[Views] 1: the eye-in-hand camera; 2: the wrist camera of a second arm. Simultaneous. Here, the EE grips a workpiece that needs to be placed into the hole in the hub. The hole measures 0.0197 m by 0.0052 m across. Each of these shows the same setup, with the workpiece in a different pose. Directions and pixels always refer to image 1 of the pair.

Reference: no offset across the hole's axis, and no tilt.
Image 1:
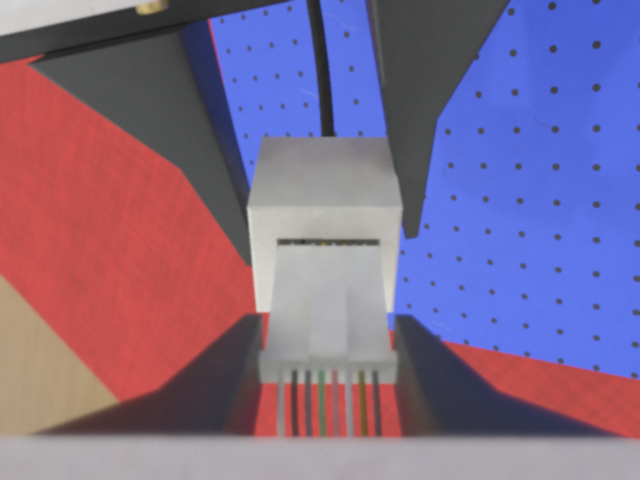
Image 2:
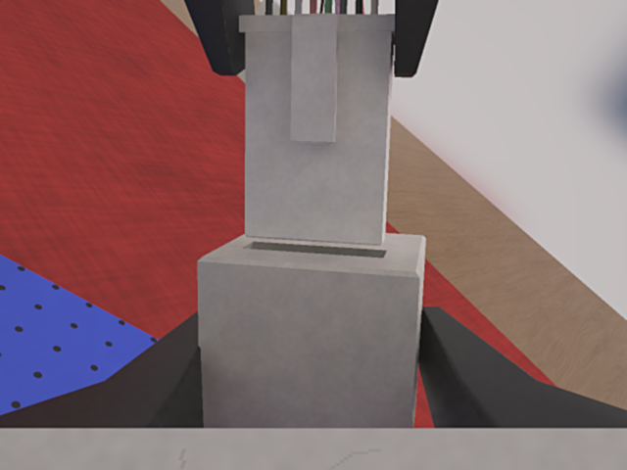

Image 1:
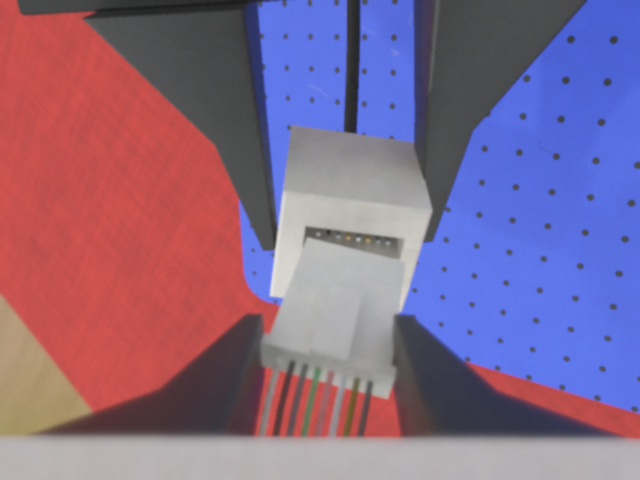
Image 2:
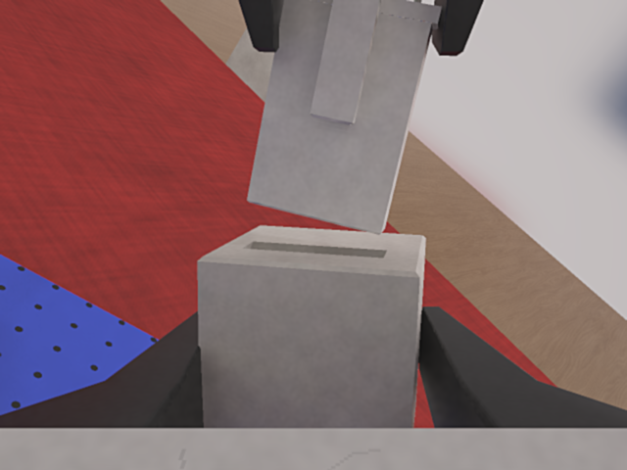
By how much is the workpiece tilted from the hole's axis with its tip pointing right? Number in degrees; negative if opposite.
10
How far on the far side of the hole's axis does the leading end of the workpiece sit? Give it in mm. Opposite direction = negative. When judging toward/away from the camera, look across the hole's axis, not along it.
0.1
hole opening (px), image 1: x=353, y=243
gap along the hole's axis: 4.7 mm

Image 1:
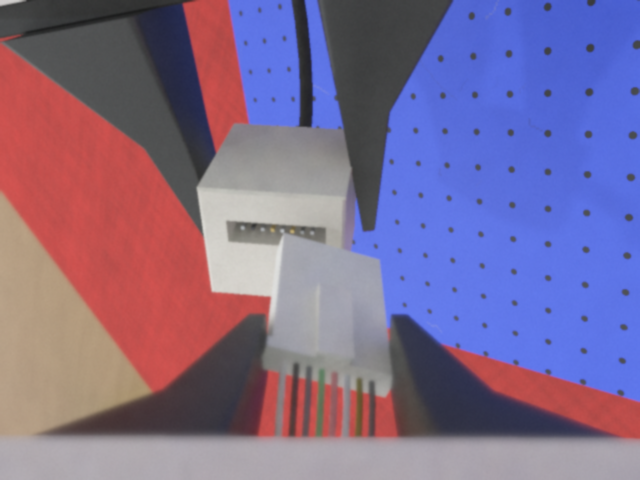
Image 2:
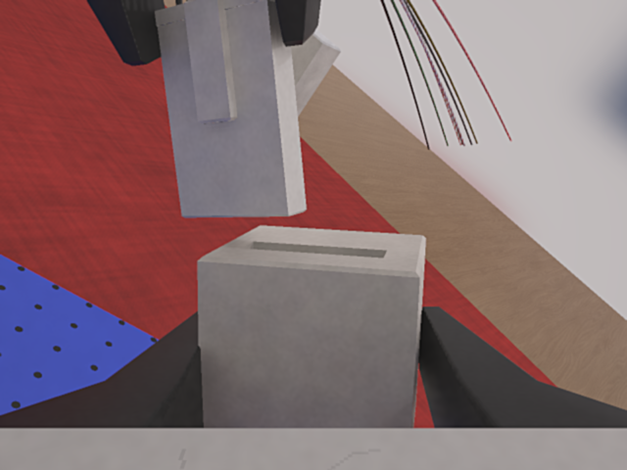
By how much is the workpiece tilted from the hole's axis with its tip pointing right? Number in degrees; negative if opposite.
-7
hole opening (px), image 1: x=276, y=234
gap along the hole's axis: 4.2 mm
